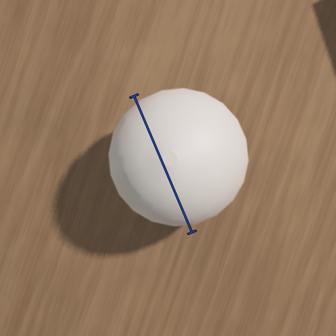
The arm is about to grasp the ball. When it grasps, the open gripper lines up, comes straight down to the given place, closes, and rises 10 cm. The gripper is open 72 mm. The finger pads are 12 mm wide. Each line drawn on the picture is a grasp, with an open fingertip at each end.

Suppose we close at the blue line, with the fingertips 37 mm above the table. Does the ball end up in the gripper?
Yes
